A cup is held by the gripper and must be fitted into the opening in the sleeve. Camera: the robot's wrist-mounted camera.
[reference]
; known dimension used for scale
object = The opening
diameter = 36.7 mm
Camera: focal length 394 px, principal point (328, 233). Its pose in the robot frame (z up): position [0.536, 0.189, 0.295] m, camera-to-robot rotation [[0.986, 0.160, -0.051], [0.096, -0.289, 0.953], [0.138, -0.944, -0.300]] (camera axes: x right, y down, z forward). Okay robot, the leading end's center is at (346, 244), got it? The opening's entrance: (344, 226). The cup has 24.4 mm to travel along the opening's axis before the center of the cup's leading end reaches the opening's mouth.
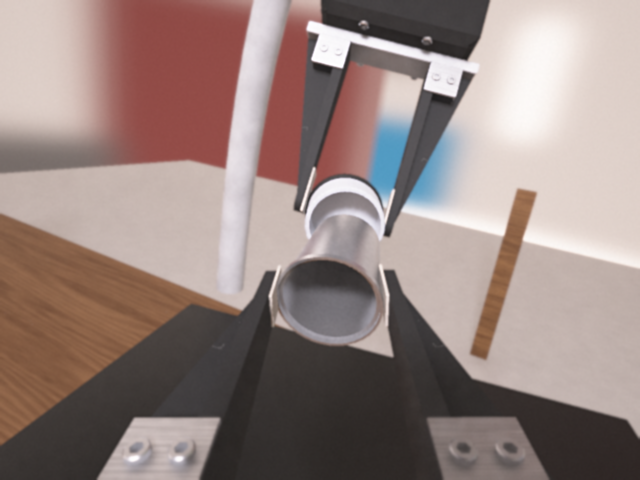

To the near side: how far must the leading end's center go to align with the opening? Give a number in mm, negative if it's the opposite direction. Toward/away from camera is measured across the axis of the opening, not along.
-0.4

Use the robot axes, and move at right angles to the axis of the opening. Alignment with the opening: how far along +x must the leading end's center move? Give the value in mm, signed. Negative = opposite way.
0.0

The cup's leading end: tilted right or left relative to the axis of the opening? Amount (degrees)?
10° right

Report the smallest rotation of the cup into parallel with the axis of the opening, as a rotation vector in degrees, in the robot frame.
[-8, -1, 9]

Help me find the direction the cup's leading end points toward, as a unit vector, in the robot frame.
[0.07, 0.97, 0.21]

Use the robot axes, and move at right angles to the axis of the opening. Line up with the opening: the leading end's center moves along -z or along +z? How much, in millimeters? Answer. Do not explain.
0.4 mm -z

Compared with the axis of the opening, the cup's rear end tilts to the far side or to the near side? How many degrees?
6° to the far side
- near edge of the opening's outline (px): (343, 191)
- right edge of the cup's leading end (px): (380, 246)
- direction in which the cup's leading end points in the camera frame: [0.19, -0.47, 0.86]
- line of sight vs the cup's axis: 31°
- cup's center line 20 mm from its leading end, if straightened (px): (347, 264)
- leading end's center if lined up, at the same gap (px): (346, 245)
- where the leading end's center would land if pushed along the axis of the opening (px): (345, 225)
